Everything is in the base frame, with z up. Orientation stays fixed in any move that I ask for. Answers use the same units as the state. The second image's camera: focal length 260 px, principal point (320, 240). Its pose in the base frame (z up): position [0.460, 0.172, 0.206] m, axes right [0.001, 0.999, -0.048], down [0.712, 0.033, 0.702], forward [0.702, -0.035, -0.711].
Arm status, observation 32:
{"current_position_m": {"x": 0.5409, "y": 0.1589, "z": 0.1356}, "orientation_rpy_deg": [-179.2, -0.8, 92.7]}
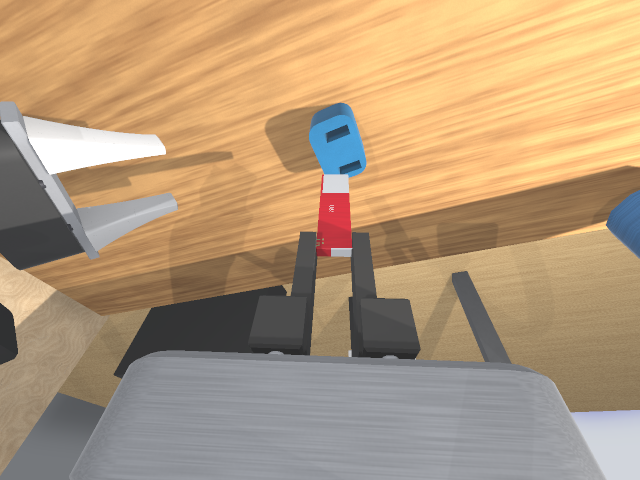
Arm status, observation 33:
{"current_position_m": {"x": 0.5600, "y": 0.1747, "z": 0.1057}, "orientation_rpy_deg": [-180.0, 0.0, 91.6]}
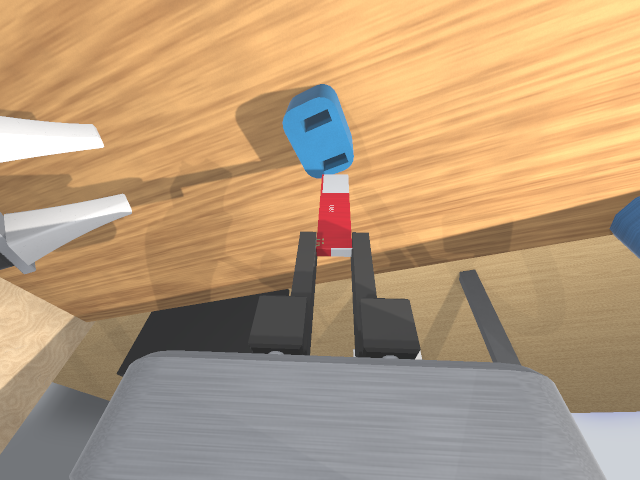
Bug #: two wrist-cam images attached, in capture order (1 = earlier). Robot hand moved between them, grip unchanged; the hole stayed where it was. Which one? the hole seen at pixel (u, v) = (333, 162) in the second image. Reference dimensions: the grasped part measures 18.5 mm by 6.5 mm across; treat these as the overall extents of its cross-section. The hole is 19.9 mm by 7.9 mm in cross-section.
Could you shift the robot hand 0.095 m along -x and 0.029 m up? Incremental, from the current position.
{"x": -0.0950, "y": 0.0000, "z": 0.0290}
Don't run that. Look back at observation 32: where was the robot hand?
{"x": 0.5409, "y": 0.1589, "z": 0.1356}
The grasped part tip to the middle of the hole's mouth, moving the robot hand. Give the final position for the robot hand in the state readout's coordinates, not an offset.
{"x": 0.5542, "y": 0.1736, "z": 0.0932}
